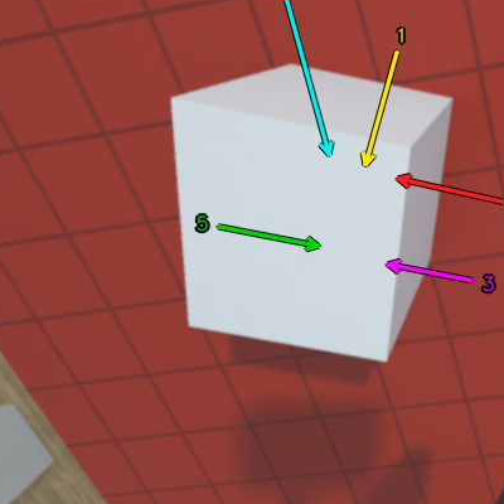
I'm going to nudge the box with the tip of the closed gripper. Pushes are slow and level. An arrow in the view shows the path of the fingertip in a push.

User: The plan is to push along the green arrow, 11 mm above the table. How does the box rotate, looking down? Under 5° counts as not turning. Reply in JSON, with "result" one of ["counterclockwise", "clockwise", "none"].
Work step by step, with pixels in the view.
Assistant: The push goes from (219, 226) to (317, 245).
In the view, it goes mostly right.
The center of mass is at (334, 200). Projected to the push's height, it's at (359, 175).
The push's line passes below the center of mass.
Pushing right, below the center of mass, turns it counterclockwise.
Answer: {"result": "counterclockwise"}
